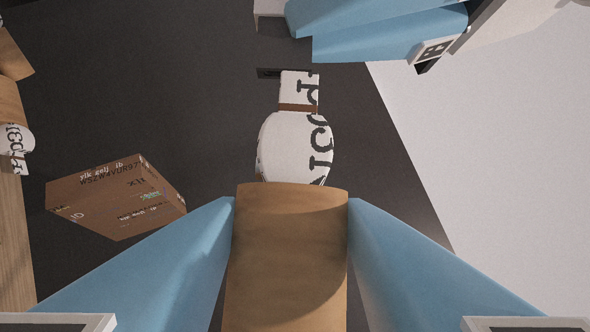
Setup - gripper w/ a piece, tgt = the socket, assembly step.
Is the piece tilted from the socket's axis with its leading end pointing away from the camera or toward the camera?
Away
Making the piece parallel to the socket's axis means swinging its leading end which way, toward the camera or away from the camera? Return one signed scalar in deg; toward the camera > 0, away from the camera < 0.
7
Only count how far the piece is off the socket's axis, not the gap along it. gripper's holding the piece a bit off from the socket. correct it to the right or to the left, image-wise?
to the left
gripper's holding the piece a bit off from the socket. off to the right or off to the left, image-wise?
to the right
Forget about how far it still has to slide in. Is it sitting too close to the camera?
Yes
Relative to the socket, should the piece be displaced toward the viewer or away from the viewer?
Away from the viewer
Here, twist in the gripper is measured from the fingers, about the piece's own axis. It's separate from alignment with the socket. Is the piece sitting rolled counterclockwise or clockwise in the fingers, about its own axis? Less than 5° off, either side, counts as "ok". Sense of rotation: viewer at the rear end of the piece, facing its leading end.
ok
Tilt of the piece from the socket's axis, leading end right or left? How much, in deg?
2° right
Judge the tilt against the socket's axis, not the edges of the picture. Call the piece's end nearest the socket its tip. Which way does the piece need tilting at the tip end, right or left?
Left
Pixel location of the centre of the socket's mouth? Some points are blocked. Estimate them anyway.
(284, 74)
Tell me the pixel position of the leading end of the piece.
(300, 73)
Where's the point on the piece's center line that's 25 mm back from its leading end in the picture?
(295, 144)
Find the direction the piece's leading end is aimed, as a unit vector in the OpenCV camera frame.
[0.06, -0.96, 0.28]
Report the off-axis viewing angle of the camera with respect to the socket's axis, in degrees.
65
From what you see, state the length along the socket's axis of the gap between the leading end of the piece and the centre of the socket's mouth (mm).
2
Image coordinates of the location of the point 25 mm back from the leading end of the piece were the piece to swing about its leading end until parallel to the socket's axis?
(298, 147)
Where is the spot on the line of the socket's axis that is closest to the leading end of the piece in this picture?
(283, 80)
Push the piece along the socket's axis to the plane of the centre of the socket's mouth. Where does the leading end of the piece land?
(300, 67)
